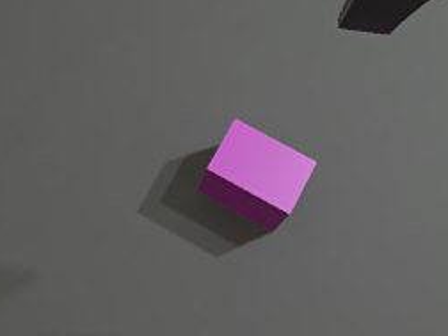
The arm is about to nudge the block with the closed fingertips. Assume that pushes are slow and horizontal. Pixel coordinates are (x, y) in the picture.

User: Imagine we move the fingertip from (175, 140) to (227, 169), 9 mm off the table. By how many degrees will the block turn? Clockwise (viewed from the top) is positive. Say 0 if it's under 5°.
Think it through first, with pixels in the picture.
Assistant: In the picture, it goes mostly right.
The center of mass is at (254, 176). Projected to the push's height, it's at (251, 182).
The push's line passes through the center of mass.
Pushing right, through the center of mass, slides it with almost no turn.
Answer: 0
